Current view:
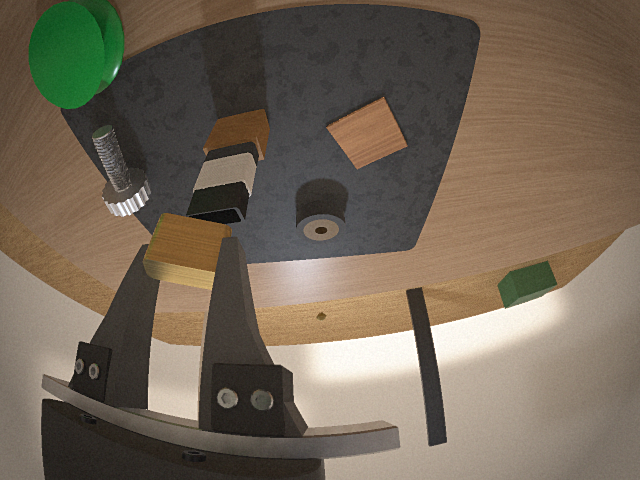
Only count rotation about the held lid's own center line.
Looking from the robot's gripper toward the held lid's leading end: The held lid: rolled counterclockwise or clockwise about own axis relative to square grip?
clockwise

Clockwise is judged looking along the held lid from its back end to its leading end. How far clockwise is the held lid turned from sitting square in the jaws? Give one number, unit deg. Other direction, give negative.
+24

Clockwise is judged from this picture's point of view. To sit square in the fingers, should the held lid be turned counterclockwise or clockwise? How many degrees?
counterclockwise, 24°

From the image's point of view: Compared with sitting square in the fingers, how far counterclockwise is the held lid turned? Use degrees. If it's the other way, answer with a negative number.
-24
